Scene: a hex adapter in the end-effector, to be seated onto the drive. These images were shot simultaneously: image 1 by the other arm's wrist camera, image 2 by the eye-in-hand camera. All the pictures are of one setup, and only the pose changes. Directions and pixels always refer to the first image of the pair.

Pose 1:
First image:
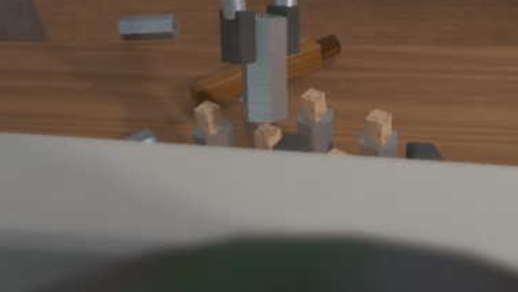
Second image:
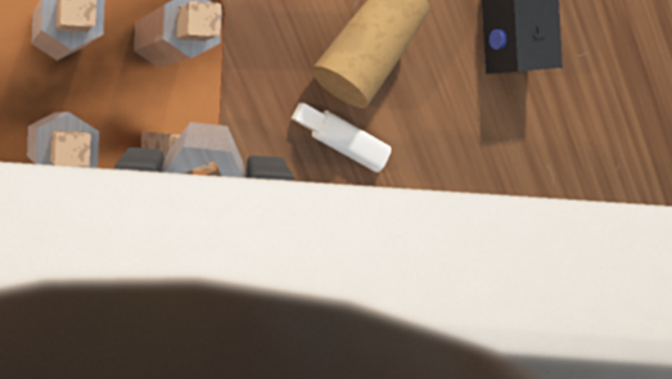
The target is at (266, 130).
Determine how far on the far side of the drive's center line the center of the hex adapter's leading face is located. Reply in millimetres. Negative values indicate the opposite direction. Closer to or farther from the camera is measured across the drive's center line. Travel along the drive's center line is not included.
0
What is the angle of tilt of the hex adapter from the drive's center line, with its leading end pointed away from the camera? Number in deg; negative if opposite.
-17
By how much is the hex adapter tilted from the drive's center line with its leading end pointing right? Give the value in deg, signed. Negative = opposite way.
-7
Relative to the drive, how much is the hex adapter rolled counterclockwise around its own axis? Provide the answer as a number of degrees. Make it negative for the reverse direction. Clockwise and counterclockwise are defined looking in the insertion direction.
27

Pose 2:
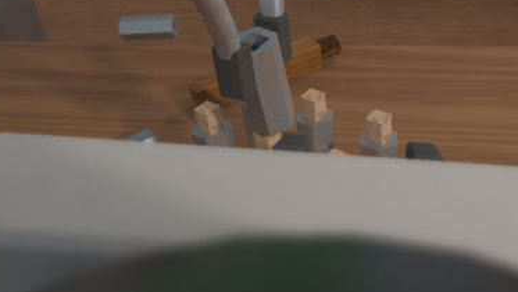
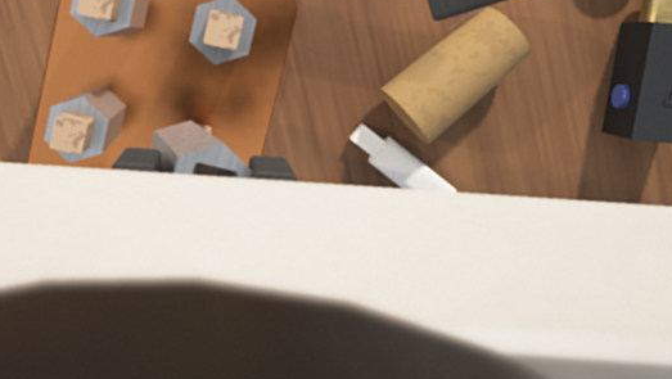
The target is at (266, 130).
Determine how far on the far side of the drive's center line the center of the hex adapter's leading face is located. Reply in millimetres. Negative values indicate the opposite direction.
1
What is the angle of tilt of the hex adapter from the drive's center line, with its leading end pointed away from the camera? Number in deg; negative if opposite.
9
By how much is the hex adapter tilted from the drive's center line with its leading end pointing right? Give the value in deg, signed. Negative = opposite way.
5
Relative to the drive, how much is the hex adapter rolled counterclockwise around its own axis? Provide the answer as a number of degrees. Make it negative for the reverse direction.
-2

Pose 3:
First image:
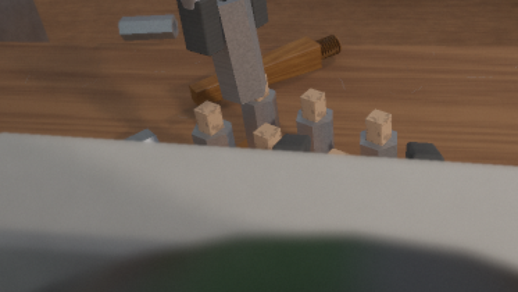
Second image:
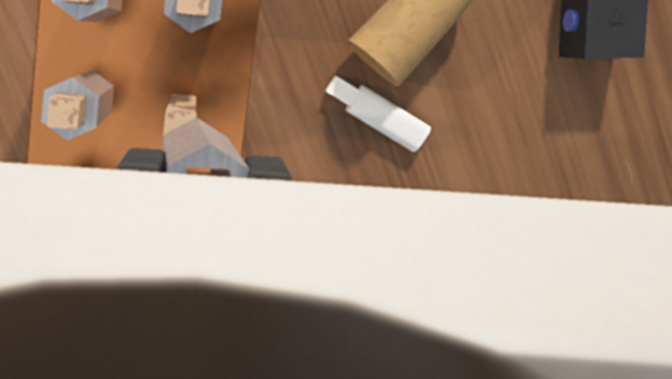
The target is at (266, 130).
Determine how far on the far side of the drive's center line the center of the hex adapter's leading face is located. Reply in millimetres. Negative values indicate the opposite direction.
0
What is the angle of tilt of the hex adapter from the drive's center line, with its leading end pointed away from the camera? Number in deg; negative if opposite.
2
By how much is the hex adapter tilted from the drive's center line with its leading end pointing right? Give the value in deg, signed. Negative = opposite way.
3
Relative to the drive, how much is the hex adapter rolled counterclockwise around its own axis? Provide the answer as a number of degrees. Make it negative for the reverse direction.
3

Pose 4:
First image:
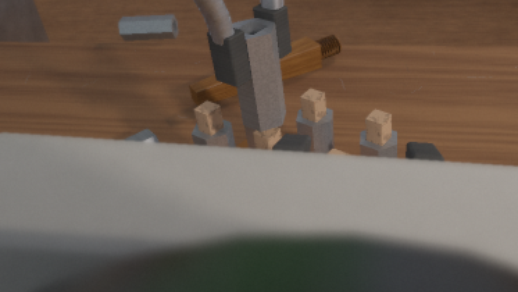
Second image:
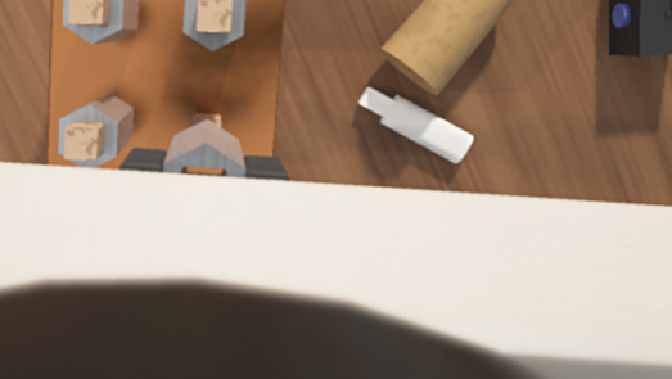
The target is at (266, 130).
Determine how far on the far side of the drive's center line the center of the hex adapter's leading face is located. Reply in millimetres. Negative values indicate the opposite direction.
0
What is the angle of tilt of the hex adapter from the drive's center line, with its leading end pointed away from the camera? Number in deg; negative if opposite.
0
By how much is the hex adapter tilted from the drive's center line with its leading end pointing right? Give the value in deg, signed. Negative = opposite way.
0
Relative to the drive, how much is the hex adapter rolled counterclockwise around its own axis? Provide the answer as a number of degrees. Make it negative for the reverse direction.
0

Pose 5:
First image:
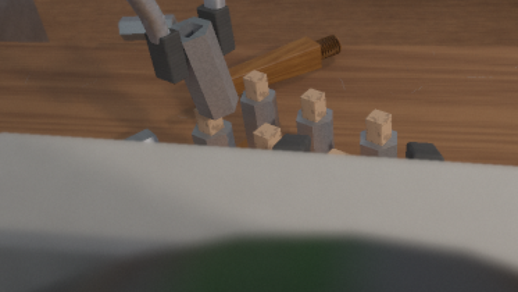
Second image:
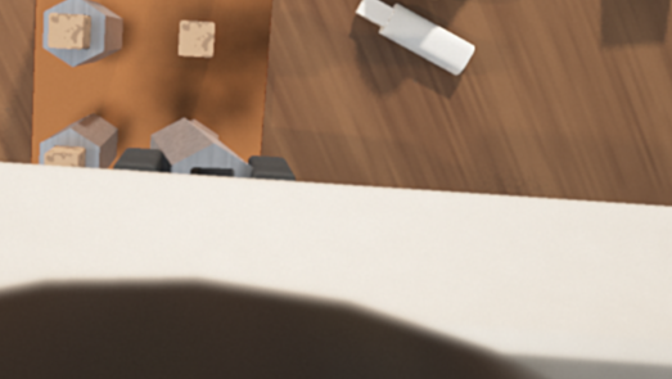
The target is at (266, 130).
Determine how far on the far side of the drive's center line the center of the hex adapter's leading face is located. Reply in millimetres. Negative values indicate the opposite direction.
25
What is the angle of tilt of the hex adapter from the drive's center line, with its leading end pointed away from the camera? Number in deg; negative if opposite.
7
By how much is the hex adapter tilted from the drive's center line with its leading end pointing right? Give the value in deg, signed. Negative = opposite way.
8
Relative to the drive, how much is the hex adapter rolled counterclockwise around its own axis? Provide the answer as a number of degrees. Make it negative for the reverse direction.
0

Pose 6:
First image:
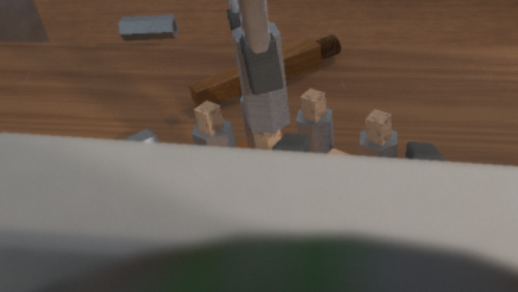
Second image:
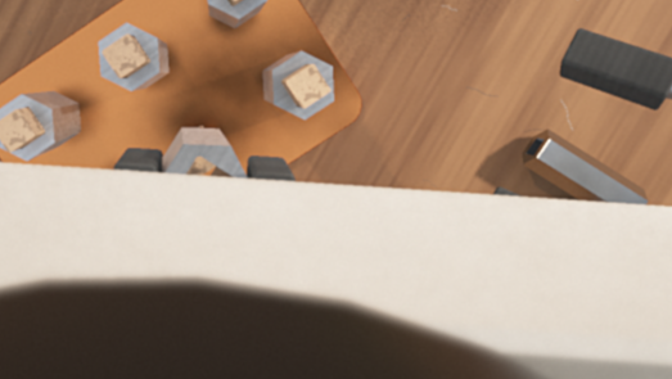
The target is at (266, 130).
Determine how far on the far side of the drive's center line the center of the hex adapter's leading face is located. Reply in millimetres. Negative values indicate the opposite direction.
-1
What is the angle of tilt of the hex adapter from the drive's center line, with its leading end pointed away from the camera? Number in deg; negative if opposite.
3
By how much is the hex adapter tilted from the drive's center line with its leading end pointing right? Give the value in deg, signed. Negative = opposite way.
0
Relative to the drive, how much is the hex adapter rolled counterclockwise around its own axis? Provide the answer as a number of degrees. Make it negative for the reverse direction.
24
